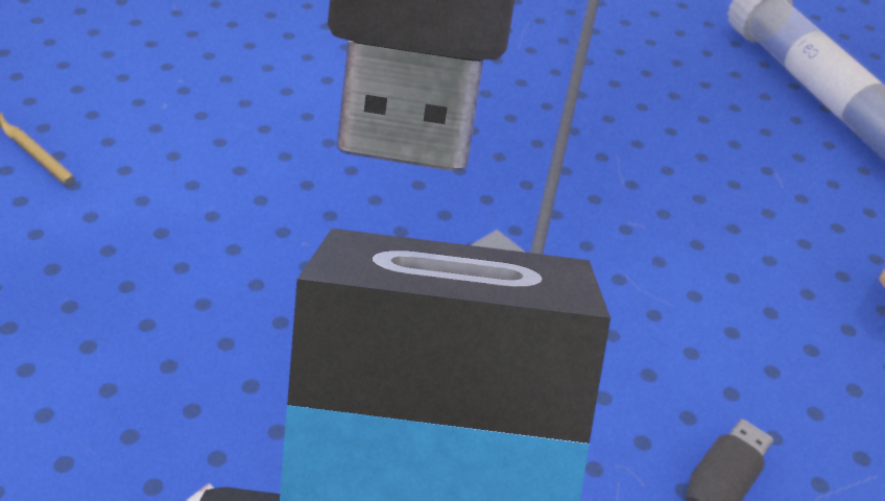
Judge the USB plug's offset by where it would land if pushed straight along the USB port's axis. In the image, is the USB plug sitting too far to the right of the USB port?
No
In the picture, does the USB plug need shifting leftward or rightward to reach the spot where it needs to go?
It needs shifting rightward.
